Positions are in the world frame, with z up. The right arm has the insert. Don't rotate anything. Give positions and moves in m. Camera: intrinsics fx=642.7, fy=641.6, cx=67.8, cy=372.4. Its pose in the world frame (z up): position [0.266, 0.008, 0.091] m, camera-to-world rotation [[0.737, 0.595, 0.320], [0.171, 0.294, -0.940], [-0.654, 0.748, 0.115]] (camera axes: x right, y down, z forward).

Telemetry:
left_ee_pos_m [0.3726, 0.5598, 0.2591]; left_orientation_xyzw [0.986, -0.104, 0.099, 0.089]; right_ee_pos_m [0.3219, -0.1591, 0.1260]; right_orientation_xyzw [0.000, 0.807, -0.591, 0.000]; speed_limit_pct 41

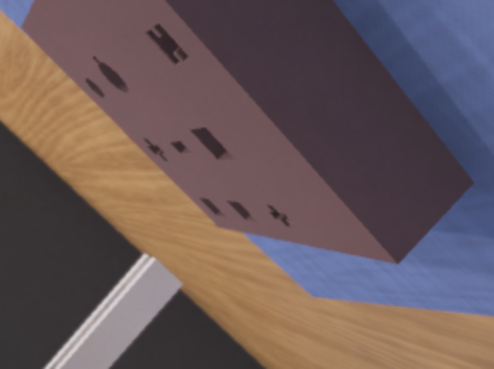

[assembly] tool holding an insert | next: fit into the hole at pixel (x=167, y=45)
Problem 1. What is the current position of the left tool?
[0.3726, 0.5598, 0.2591]
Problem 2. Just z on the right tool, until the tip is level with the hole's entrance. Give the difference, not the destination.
[0.0000, 0.0000, -0.0445]
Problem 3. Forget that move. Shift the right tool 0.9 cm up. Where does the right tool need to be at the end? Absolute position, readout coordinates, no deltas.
[0.3219, -0.1591, 0.1350]
